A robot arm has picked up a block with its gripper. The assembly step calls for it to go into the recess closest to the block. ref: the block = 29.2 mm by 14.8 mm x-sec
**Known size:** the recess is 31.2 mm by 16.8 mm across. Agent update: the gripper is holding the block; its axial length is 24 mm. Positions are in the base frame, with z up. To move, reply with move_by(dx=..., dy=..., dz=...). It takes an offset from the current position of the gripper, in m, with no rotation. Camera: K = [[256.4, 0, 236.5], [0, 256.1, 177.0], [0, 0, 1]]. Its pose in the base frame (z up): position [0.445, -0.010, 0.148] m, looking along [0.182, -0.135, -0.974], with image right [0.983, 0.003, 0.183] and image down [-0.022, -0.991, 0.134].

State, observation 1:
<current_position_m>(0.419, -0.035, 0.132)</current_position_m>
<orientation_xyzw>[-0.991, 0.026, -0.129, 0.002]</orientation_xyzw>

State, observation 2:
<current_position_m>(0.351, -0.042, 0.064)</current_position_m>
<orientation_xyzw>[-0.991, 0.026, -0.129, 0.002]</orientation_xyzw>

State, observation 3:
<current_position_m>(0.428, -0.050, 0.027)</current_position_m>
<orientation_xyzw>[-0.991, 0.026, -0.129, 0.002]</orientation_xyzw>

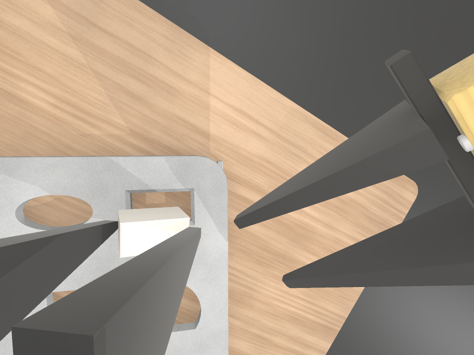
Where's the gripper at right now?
(0.428, -0.050, 0.027)
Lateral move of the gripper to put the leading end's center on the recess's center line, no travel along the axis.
move_by(dx=0.006, dy=0.006, dz=0.000)
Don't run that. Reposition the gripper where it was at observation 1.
move_by(dx=-0.009, dy=0.015, dz=0.105)
